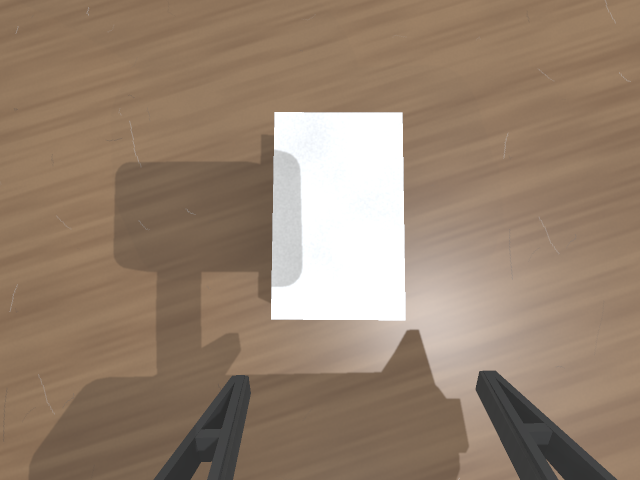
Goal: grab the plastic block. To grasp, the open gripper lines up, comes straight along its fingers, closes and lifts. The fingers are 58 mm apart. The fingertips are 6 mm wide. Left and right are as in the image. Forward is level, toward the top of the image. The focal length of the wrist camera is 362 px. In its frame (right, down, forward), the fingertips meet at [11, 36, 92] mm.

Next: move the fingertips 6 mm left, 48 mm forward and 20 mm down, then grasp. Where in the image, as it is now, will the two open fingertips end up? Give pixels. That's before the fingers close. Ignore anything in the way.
[246, 211] and [426, 207]

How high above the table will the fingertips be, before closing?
13 mm

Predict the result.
It's held firmly, and lifts cleanly.

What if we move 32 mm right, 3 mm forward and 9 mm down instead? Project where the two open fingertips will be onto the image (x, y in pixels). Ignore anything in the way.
[369, 365] and [577, 361]

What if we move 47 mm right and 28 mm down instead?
[407, 358] and [581, 354]

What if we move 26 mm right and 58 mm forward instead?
[350, 163] and [566, 158]
